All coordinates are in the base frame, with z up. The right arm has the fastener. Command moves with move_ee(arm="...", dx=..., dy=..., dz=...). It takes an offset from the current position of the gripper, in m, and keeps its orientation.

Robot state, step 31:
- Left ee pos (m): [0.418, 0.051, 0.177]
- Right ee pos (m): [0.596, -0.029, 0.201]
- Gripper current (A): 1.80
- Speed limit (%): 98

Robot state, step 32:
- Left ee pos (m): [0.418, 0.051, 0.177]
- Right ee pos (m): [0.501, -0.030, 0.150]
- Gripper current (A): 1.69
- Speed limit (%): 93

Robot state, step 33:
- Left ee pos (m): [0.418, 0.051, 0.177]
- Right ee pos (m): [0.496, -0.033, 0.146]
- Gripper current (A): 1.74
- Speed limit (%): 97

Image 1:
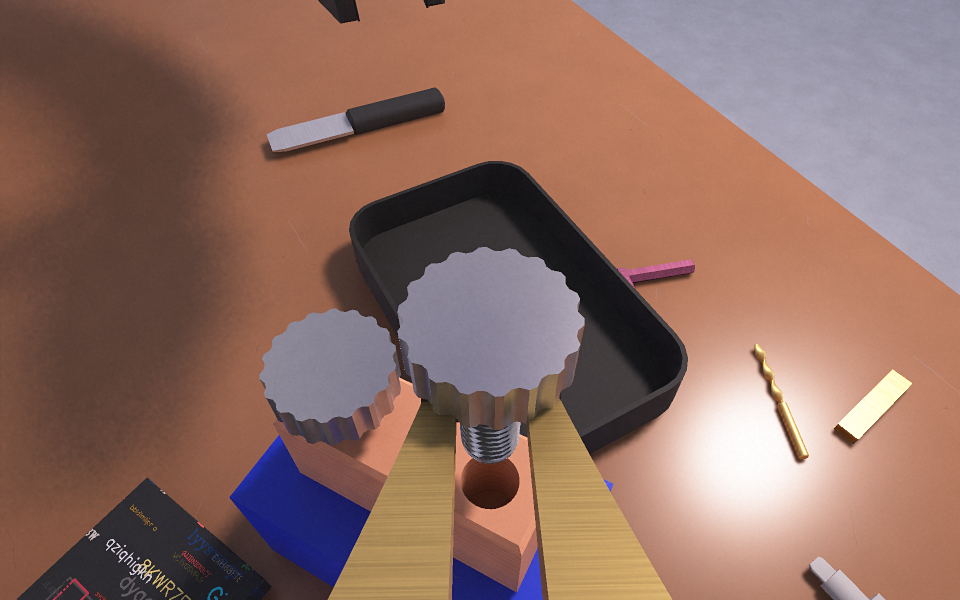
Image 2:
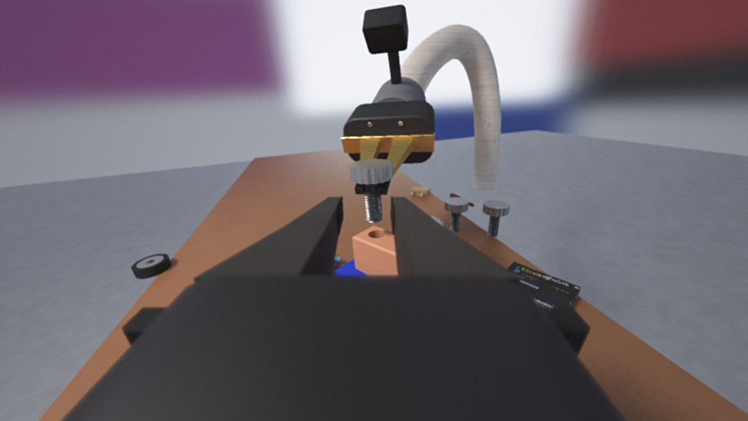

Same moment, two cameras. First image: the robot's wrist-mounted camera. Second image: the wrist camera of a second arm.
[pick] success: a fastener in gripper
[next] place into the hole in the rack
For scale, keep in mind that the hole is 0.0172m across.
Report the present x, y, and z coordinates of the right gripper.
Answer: [0.496, -0.033, 0.146]
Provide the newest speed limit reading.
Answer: 97%
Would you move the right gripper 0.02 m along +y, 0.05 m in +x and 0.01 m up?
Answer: move_ee(arm="right", dx=0.050, dy=0.020, dz=0.010)
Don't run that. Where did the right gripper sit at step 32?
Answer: [0.501, -0.030, 0.150]
